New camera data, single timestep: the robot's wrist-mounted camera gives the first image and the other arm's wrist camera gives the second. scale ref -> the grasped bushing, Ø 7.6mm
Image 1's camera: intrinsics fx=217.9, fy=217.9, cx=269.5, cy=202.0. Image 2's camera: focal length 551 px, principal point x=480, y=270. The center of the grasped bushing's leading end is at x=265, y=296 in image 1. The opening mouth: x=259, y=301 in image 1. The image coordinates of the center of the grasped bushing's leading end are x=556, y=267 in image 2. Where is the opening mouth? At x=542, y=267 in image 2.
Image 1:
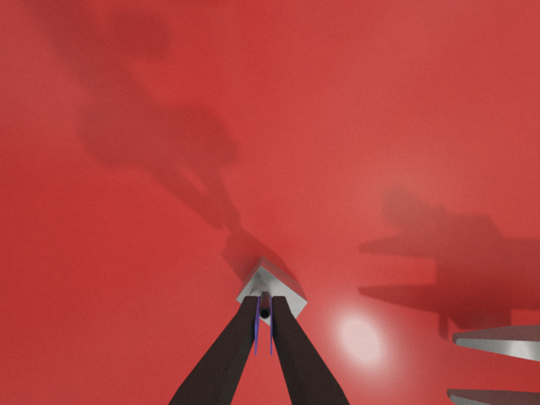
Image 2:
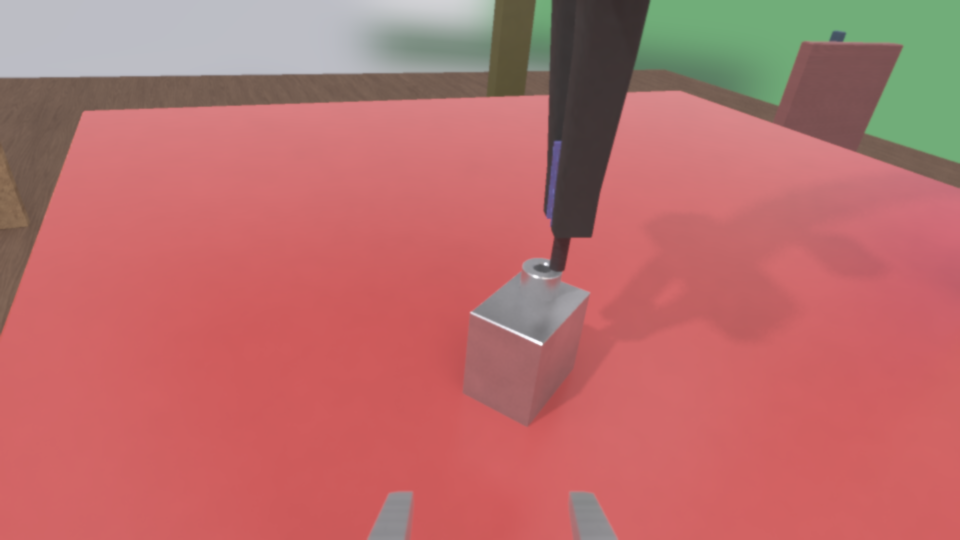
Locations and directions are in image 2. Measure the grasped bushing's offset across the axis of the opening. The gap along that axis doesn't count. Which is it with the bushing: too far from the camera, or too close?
Too close to the camera, 3 mm.
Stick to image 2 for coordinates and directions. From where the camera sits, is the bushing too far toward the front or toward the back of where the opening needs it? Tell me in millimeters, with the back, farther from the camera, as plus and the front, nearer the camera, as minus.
-3 mm
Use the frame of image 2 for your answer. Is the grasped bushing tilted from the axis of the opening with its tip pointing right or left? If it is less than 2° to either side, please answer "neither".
neither
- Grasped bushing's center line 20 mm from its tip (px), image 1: x=265, y=306
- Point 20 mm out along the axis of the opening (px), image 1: x=258, y=313
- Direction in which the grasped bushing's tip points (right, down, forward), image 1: [0.00, 0.05, 1.00]
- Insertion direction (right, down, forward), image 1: [0.00, 0.05, 1.00]
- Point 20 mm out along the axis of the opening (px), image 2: x=548, y=229
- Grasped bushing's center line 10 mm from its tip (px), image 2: x=560, y=248
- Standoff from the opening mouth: 0.003 m
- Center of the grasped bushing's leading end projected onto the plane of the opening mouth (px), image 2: x=556, y=273
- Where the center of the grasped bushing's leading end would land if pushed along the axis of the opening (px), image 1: x=265, y=294
